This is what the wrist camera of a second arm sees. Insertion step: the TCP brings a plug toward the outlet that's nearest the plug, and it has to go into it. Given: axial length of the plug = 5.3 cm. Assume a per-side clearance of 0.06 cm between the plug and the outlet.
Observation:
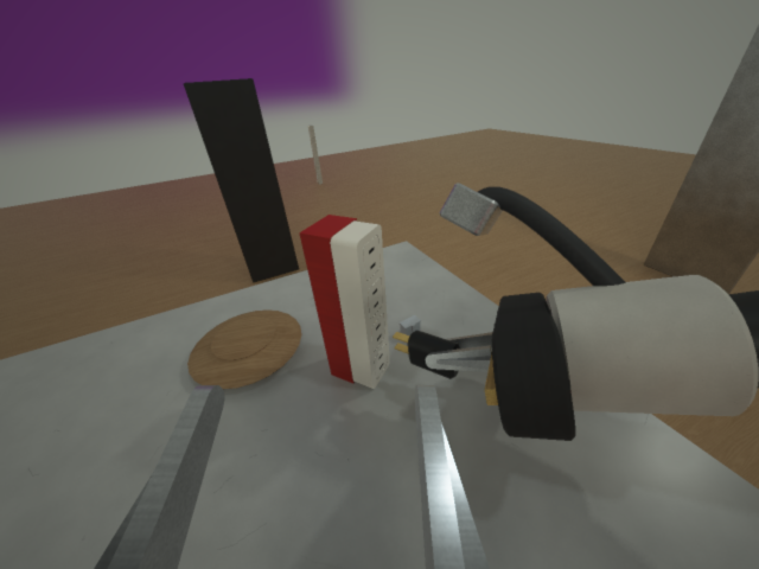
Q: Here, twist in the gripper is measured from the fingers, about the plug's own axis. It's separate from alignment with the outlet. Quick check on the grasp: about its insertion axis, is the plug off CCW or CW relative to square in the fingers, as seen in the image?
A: CCW
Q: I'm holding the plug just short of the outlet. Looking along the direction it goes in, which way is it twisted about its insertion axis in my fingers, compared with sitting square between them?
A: Counterclockwise
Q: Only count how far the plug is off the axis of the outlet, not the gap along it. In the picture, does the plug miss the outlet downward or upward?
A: It misses downward in the picture.
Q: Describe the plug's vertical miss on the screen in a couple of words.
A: Too far down
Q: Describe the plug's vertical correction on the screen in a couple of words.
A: Move it up
